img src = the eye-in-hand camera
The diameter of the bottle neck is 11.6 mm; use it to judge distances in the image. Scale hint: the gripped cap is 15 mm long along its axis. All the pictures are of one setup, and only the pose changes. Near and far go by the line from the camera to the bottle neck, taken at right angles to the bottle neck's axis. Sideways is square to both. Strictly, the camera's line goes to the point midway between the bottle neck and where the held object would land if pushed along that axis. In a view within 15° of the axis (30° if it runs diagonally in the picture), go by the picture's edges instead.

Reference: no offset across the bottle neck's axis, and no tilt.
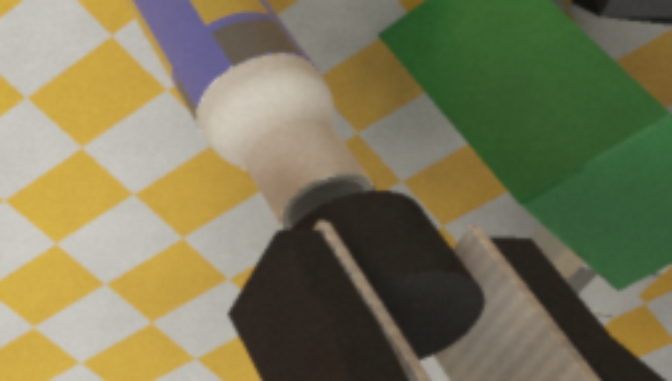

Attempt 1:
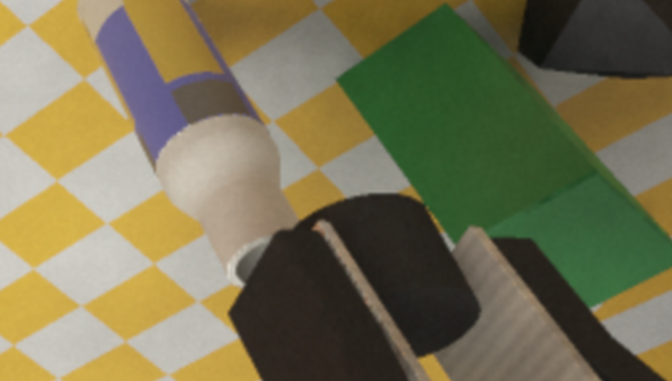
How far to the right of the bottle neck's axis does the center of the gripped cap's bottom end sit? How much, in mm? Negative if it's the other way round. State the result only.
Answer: 10
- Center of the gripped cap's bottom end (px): (351, 235)

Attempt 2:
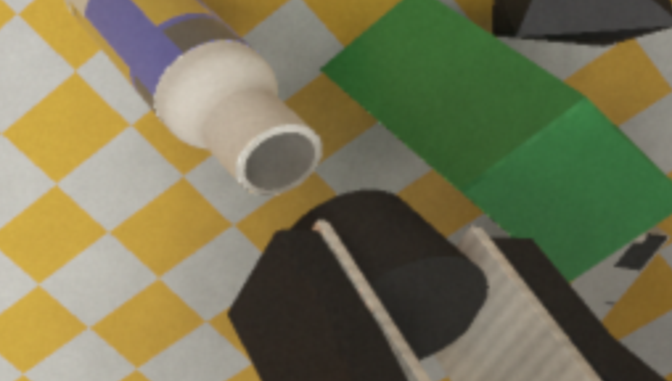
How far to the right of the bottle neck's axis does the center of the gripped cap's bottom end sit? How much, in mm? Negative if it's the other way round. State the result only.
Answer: -1
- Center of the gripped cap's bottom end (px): (341, 243)

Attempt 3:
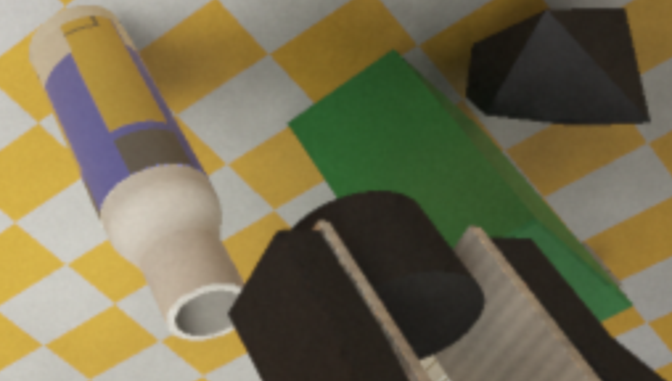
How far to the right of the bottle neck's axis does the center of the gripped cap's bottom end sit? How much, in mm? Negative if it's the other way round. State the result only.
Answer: 19
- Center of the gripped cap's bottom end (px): (348, 239)

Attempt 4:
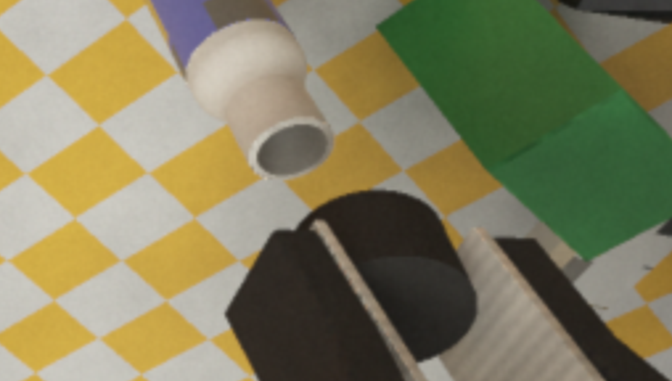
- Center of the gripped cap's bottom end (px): (363, 244)

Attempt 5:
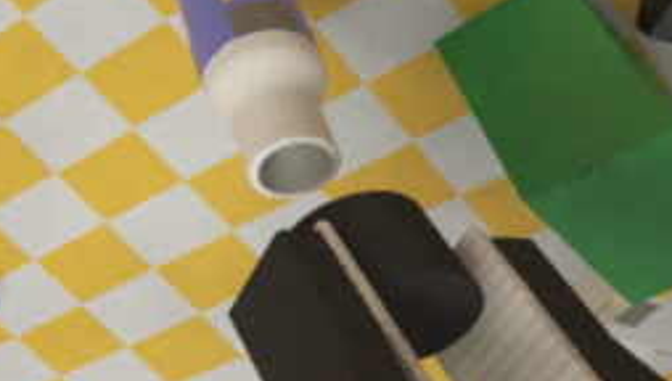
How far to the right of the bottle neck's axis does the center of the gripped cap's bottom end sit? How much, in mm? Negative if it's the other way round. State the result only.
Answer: 3
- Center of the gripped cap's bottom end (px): (348, 239)

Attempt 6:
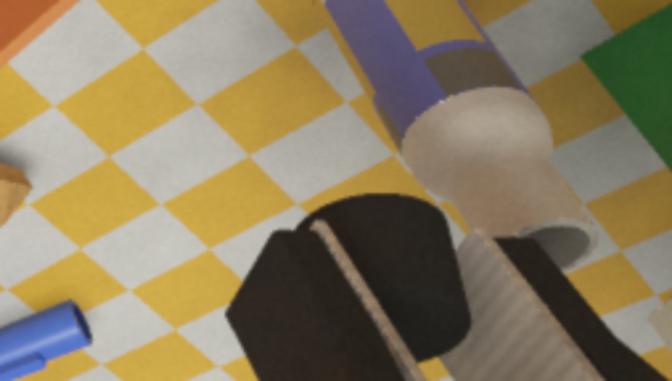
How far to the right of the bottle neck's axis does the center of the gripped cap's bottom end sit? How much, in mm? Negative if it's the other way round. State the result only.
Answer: -16
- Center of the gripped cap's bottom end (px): (366, 235)

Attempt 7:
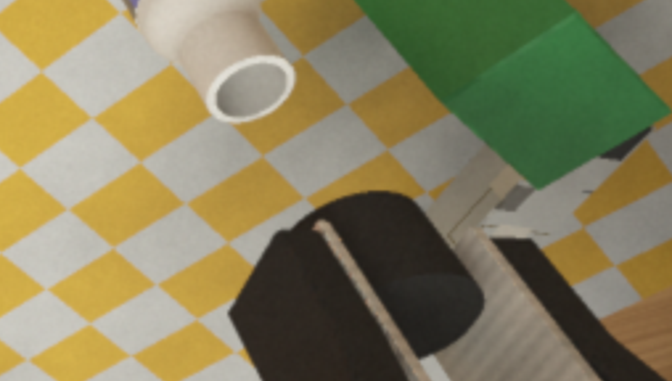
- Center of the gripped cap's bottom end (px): (347, 238)
